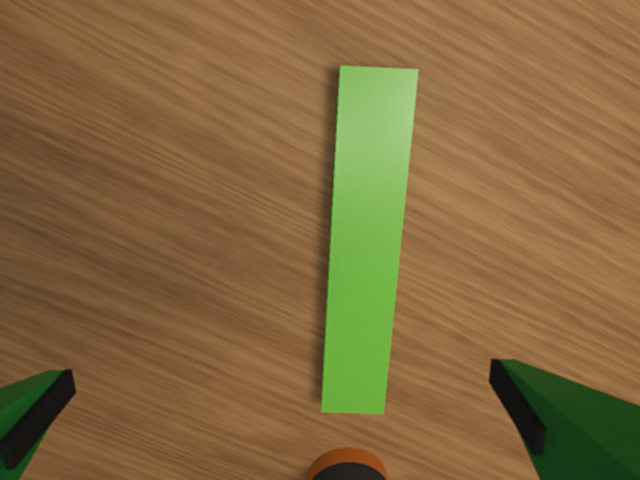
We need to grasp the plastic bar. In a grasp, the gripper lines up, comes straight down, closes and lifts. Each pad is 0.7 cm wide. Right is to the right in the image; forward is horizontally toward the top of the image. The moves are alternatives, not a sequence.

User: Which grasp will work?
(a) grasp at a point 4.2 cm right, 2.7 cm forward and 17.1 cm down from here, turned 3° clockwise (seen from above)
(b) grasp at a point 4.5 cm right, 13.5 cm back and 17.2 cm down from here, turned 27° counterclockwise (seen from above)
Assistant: (a)

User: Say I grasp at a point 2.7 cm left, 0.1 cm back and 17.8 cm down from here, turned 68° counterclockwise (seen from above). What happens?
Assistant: The fingers miss it, and close on air.

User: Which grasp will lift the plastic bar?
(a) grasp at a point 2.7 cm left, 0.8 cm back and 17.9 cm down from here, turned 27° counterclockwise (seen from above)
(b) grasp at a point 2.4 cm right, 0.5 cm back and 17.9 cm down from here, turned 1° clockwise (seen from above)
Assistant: (b)

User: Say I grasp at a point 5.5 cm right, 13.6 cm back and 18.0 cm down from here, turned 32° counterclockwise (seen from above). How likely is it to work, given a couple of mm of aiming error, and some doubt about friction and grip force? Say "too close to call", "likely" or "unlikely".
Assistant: unlikely

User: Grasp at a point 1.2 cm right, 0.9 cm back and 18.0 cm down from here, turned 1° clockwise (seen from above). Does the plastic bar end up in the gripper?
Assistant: Yes

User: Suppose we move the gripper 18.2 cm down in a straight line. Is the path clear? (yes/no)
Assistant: no

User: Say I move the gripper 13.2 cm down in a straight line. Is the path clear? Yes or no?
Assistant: Yes

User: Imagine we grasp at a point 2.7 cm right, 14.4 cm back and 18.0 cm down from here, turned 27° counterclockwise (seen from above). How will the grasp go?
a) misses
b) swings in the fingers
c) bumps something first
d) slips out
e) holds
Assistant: d

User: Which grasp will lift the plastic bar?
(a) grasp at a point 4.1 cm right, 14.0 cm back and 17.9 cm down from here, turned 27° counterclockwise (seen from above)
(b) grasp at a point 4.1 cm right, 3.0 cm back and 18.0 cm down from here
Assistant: (b)
